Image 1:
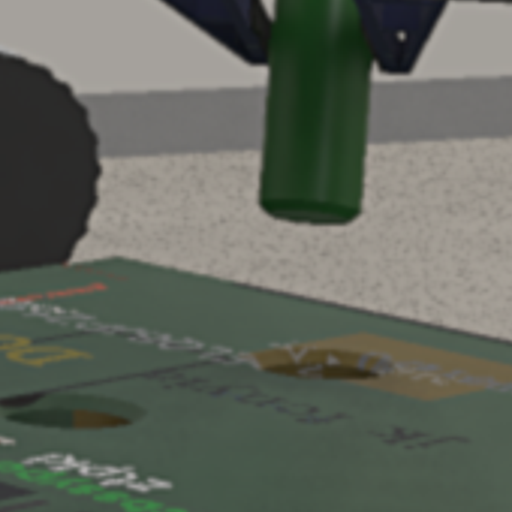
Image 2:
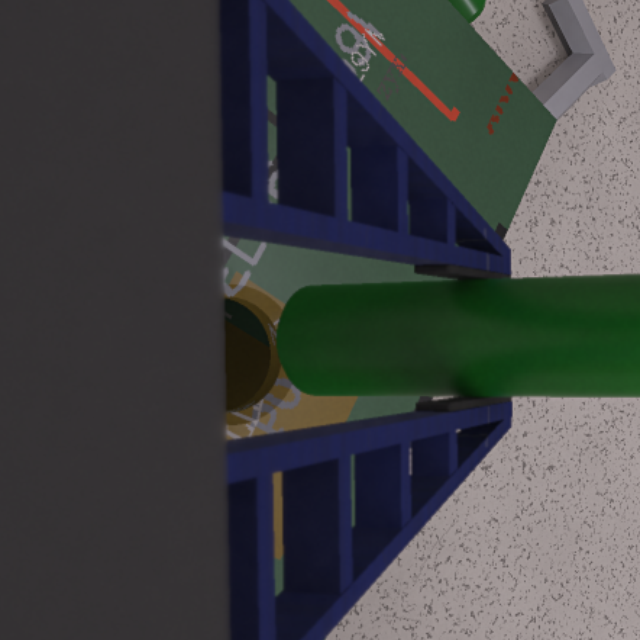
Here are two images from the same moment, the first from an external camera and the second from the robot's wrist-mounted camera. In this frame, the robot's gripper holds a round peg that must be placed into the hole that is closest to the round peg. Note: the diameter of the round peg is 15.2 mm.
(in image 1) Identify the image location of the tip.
(309,218)
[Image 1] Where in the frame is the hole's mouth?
(321,363)
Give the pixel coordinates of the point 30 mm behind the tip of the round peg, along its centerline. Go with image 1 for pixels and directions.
(324,15)
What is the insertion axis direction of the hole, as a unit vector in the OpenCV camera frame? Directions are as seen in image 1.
[-0.03, 1.00, 0.02]
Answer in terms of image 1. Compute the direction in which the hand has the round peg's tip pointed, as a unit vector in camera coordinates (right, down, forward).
[-0.11, 0.95, -0.29]
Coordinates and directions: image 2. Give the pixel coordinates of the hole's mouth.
(235,354)
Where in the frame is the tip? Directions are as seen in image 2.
(307,340)
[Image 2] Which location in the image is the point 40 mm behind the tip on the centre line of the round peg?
(571,336)
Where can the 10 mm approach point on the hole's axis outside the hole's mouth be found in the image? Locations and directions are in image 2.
(271,355)
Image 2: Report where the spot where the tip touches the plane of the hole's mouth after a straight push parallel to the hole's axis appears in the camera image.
(226,340)
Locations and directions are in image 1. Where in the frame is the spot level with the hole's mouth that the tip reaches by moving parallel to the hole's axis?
(304,364)
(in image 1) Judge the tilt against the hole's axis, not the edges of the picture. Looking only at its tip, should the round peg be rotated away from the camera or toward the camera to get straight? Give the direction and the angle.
Away from the camera, 18°
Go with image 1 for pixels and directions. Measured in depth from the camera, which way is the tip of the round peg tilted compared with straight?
Toward the camera
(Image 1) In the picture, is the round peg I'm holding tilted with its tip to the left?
Yes
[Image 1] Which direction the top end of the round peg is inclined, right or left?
It is inclined to the right.
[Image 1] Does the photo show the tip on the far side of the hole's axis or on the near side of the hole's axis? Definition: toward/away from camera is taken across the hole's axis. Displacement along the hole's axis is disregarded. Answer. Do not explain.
near side
